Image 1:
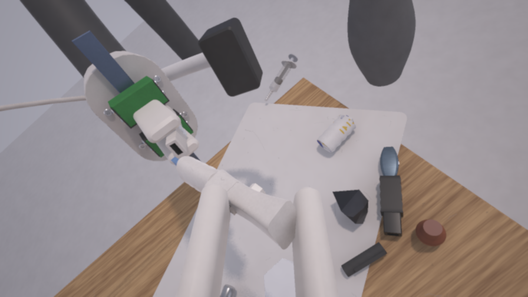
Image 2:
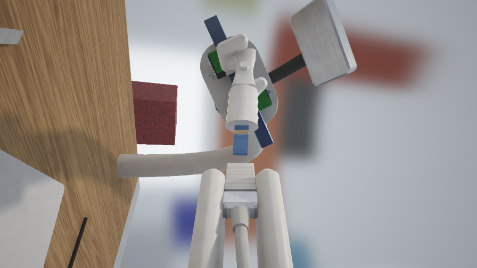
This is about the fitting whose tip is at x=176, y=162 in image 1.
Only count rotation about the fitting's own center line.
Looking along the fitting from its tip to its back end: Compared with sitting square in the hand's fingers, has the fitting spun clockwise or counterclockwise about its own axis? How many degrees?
Clockwise, 36 degrees

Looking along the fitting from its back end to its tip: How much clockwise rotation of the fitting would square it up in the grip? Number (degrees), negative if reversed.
36
